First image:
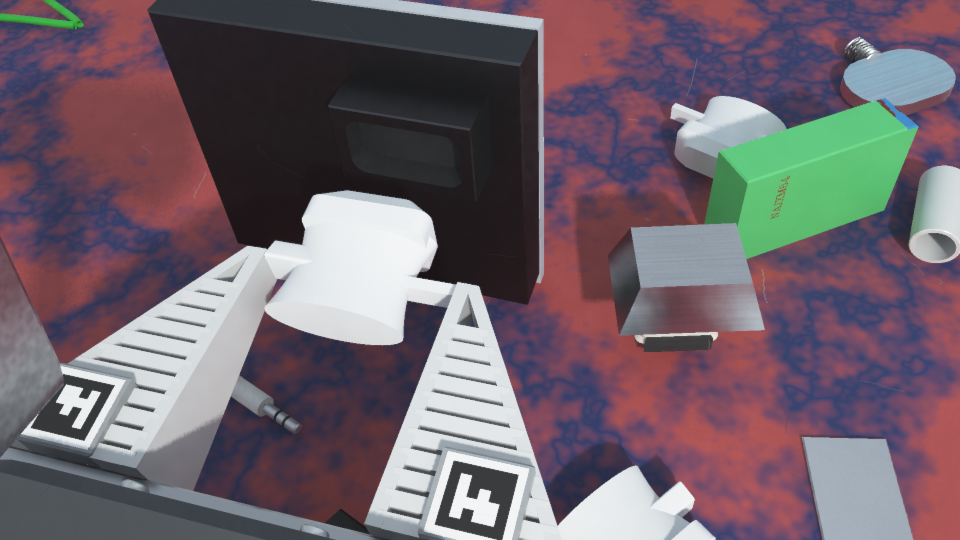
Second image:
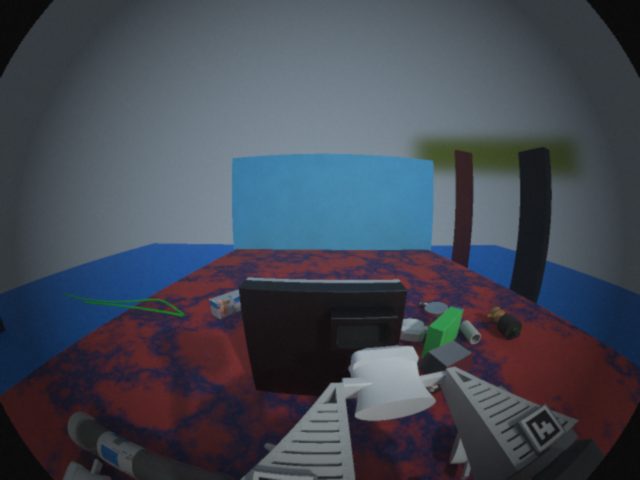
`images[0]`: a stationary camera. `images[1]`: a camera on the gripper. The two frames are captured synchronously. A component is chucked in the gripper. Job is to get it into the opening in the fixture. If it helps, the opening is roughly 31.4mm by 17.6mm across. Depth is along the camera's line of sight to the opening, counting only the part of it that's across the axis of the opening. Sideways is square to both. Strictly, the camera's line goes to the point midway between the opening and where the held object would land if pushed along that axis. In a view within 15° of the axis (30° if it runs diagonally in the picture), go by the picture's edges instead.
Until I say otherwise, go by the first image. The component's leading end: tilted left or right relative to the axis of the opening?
Left

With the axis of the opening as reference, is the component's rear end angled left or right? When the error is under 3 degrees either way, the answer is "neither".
Right

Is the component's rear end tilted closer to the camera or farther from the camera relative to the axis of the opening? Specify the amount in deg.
Farther, 5 degrees

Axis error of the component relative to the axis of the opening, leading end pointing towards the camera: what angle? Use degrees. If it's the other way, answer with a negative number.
5

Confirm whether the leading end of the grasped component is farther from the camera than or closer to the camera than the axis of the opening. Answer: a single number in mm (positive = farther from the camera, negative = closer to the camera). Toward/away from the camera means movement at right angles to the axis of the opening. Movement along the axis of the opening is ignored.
-7

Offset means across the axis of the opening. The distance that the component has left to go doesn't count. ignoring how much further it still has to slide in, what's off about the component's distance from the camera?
it's too close

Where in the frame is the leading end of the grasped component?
(381, 208)

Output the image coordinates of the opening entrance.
(403, 155)

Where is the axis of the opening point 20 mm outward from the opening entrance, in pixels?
(374, 207)

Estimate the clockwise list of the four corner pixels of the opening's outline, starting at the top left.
(342, 119), (457, 138), (462, 190), (354, 170)

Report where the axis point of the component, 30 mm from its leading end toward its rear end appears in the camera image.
(337, 312)

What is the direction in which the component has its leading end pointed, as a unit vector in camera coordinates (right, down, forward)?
[0.26, -0.80, 0.54]

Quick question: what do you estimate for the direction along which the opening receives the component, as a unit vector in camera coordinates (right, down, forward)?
[0.31, -0.73, 0.61]

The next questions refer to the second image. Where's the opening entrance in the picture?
(363, 336)

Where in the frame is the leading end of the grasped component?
(380, 354)

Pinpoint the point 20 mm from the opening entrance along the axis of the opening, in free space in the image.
(368, 357)

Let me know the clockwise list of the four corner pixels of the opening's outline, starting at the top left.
(337, 323), (391, 322), (387, 346), (336, 348)

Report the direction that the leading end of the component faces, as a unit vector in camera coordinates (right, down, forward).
[0.00, -0.27, 0.96]

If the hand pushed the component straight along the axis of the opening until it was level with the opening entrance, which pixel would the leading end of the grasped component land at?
(372, 328)

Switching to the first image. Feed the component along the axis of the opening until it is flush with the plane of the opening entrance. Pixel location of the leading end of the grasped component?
(417, 142)
